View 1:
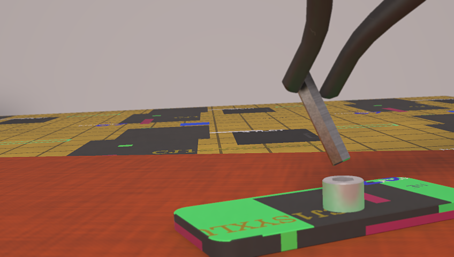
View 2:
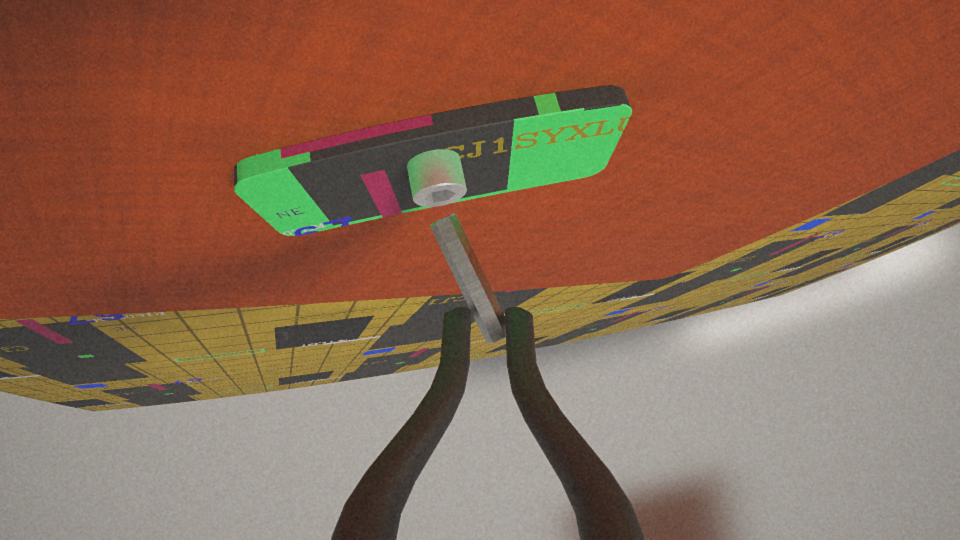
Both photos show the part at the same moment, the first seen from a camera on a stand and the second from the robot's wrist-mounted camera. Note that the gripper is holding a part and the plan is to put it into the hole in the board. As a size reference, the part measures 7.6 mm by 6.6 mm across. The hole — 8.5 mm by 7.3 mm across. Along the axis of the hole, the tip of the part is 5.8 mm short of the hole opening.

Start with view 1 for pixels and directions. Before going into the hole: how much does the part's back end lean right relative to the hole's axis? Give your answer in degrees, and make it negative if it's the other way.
-24
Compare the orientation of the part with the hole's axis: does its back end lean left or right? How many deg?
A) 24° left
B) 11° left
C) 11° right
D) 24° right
A
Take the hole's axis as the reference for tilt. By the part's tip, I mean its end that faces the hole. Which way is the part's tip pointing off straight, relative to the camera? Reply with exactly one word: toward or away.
toward
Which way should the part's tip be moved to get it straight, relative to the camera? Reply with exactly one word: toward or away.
away
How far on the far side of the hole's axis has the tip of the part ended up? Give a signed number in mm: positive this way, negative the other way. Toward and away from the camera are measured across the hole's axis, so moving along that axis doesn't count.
+1.5
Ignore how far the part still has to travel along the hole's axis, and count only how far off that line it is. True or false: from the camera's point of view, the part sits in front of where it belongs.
False
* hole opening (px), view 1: [342, 179]
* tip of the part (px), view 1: [341, 162]
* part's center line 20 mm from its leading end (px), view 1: [317, 111]
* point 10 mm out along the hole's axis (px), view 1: [342, 151]
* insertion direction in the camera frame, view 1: [0.04, 0.99, 0.10]
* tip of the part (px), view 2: [442, 218]
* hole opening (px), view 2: [440, 196]
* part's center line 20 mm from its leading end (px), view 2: [474, 286]
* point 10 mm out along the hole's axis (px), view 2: [447, 231]
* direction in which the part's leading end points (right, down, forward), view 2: [-0.42, -0.89, -0.15]
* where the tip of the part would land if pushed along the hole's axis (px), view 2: [438, 198]
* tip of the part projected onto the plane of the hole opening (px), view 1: [342, 178]
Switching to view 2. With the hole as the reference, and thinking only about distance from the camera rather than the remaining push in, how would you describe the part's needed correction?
Closer to the camera
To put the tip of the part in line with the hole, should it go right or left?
right
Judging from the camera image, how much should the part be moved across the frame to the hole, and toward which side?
0.6 mm toward the right
